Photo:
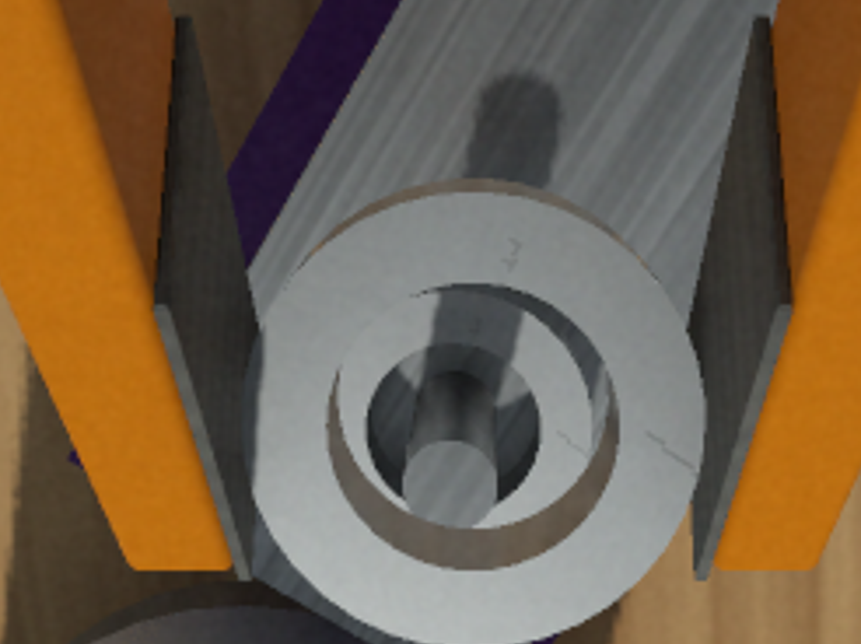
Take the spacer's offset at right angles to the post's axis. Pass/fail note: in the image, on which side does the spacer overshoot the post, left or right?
Right

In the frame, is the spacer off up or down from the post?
up

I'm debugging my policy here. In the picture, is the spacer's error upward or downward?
Upward
